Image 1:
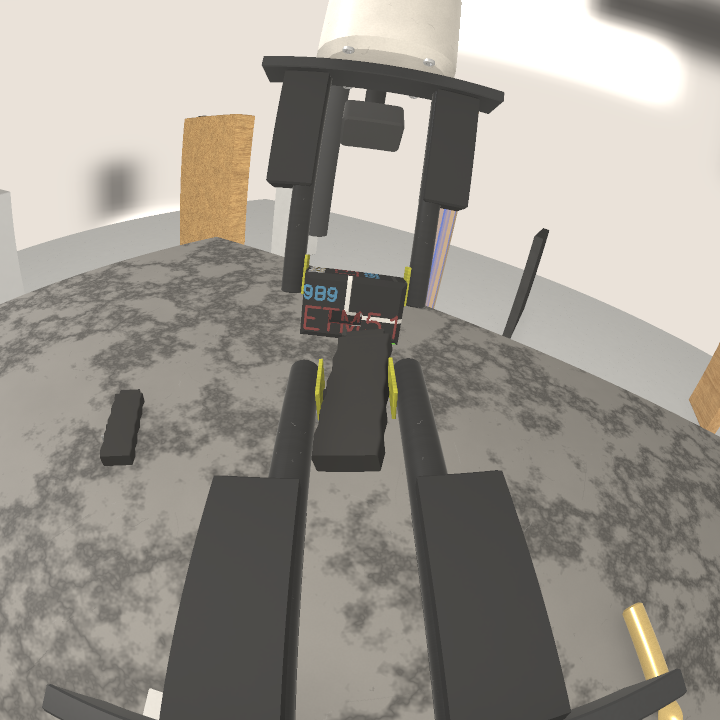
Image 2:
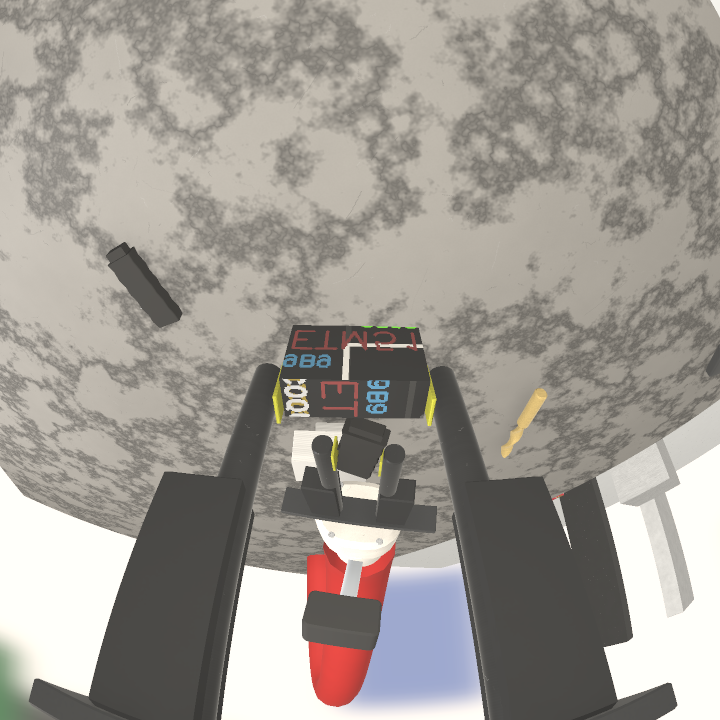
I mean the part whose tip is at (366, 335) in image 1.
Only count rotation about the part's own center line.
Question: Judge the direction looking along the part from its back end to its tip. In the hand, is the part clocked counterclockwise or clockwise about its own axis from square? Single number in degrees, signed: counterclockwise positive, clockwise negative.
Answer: 10
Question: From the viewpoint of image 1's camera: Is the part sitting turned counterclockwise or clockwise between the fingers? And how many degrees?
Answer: Counterclockwise, 10 degrees
